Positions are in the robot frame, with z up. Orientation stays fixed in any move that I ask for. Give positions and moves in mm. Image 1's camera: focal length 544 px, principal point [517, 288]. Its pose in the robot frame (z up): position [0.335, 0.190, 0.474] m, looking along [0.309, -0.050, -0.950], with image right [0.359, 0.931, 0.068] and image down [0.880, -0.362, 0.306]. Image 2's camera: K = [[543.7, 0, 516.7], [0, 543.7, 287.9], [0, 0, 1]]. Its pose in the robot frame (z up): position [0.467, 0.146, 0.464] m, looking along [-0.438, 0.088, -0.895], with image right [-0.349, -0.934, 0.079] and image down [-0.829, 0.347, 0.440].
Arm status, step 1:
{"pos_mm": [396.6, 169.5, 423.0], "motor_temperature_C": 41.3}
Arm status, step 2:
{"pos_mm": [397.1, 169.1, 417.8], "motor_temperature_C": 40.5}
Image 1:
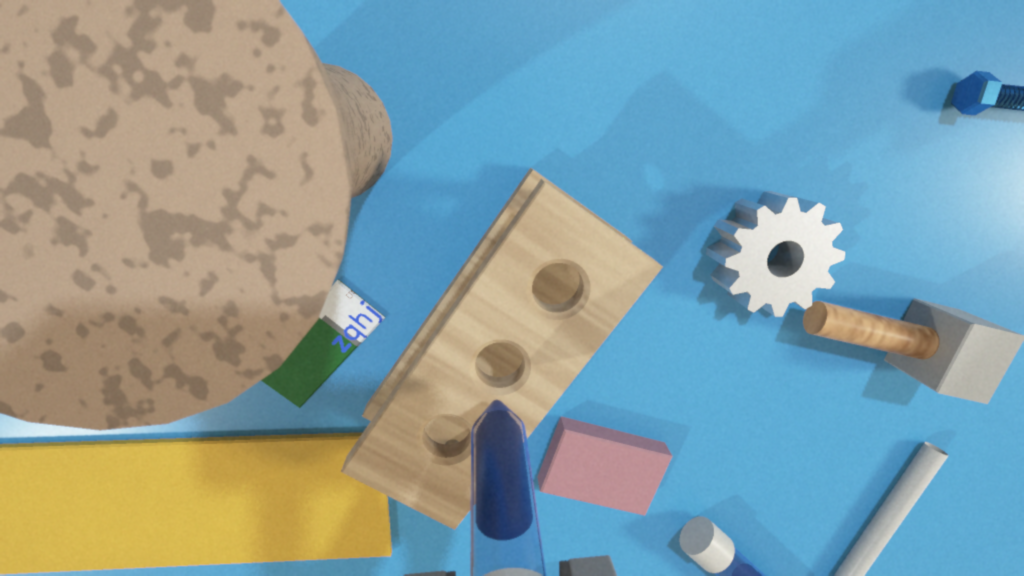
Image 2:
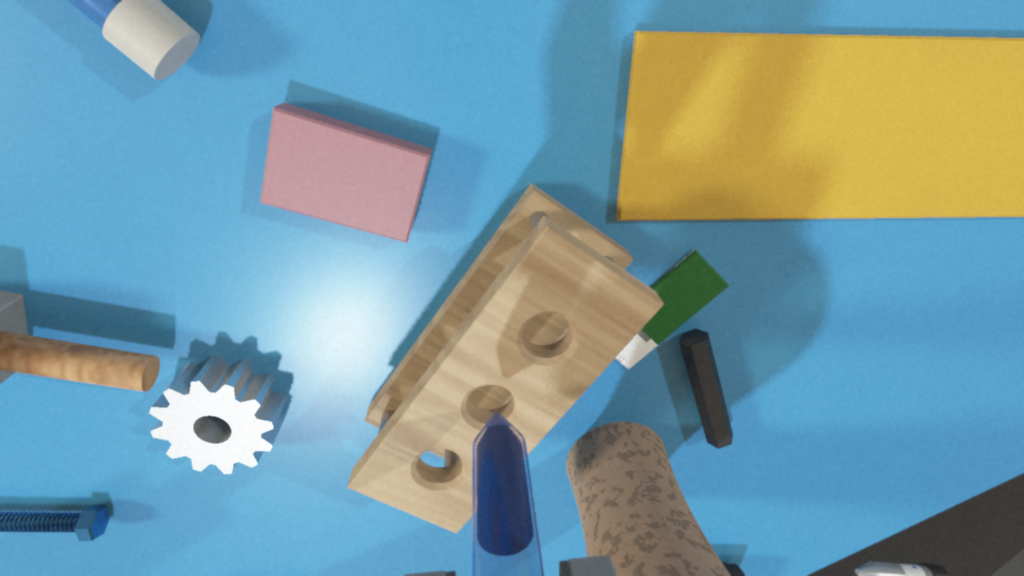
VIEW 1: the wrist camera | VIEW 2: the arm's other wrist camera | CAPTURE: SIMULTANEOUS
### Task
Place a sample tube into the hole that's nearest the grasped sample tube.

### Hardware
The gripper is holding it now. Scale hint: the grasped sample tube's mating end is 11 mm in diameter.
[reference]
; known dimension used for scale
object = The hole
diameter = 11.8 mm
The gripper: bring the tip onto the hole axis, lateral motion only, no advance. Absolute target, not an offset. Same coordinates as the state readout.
[393.4, 171.8, 417.8]
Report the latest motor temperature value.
40.5 C
